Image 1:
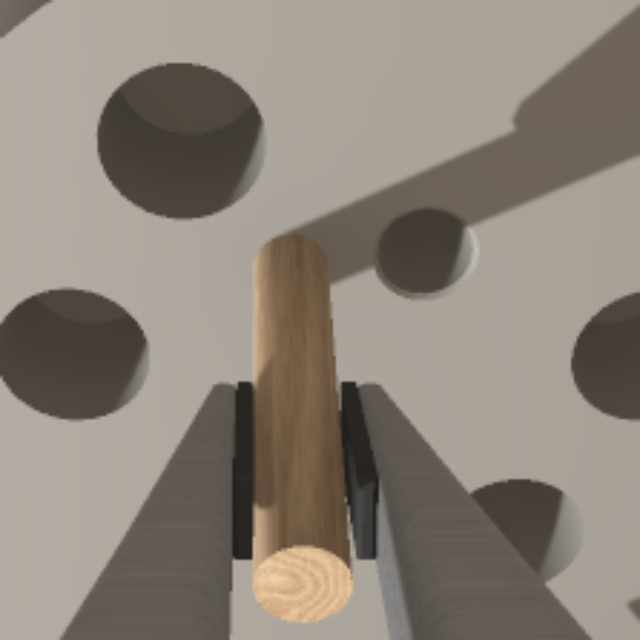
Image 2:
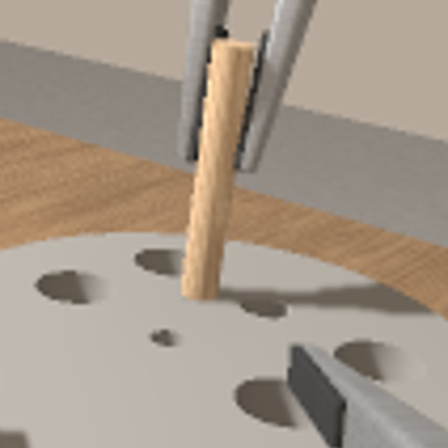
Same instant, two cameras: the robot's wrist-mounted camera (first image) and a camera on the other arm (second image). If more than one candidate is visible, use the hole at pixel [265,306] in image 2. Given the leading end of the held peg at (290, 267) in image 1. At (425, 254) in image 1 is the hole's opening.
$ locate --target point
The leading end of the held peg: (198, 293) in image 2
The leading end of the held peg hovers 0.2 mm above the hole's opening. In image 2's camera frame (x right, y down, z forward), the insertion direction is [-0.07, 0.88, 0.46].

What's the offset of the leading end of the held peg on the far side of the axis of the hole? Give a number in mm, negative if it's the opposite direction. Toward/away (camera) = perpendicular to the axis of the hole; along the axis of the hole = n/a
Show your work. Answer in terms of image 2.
Image 2: tip at (198, 293), hole at (265, 306)
Image 1: tip at (290, 267), hole at (425, 254)
Let g be the gap along the axis, d the offset away from image 2's camera, and s the offset to the right in image 2
s ≈ -18.8 mm
In image 2 it looks 0.7 mm out along the axis: 0.92 g + 0.39 d + 0.02 s = 0.7
In image 1 it looks -1.9 mm out along the axis: 0.49 g - 0.87 d + 0.01 s = -1.9
Solving: g = 0.3 mm, d = 2.1 mm
Answer: +2.1

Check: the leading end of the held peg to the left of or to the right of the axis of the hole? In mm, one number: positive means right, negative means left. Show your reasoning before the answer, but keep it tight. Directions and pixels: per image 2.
Tip at (198, 293), hole at (265, 306)
Gap along the axis ≈ 0.2 mm
Pushed straight in, it lands at (198, 294)
Its miss has a component of 67.9 px left
Scale that way ≈ 3.62 px/mm
Offset = 67.9 / 3.62 = 18.8 mm
Answer: -18.8

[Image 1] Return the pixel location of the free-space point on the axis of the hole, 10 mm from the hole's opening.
(432, 290)

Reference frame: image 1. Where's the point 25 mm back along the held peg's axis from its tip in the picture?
(294, 363)

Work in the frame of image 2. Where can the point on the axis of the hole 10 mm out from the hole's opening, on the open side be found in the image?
(271, 273)

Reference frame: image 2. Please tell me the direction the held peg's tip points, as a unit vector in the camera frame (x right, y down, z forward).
[-0.07, 0.88, 0.46]

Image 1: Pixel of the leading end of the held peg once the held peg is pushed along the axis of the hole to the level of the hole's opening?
(290, 266)
